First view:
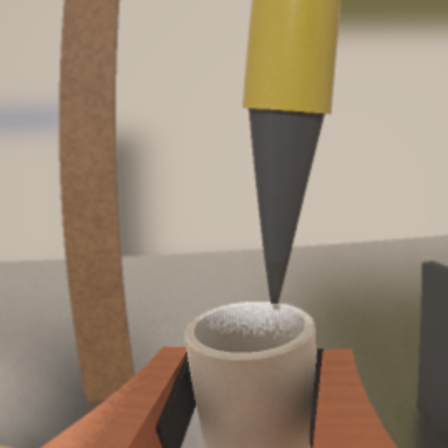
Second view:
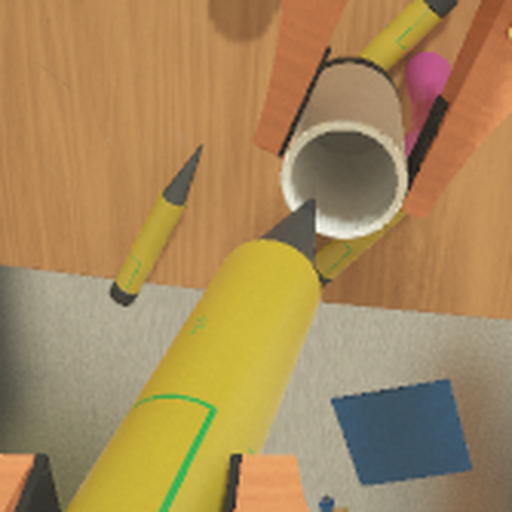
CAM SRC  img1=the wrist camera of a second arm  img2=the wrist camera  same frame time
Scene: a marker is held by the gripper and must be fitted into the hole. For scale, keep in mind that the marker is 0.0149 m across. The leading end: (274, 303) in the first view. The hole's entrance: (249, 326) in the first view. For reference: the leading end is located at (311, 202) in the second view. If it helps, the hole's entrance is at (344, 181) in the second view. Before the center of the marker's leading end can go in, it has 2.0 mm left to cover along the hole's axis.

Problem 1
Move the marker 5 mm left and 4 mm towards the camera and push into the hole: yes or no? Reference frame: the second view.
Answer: No. That move goes the wrong way. Tilt the marker's back end 7° right, pivoting on its leading end. Shift the marker 5 mm right and 4 mm towards the camera. Then slide it straight in.
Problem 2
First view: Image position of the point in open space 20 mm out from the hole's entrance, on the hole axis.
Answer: (239, 211)
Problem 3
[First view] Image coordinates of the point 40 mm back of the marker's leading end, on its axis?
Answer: (289, 72)
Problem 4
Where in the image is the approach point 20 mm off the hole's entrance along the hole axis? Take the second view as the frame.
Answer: (340, 226)
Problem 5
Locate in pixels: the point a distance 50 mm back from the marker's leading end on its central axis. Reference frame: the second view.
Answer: (239, 345)
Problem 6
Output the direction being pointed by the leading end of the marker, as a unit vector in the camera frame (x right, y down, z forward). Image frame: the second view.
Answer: [0.22, -0.34, 0.92]
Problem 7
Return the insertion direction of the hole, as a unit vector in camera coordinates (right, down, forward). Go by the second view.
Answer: [0.10, -0.34, 0.93]
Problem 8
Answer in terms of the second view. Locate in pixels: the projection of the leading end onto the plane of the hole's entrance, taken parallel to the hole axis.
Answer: (312, 197)
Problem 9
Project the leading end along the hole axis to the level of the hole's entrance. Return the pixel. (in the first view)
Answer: (275, 313)
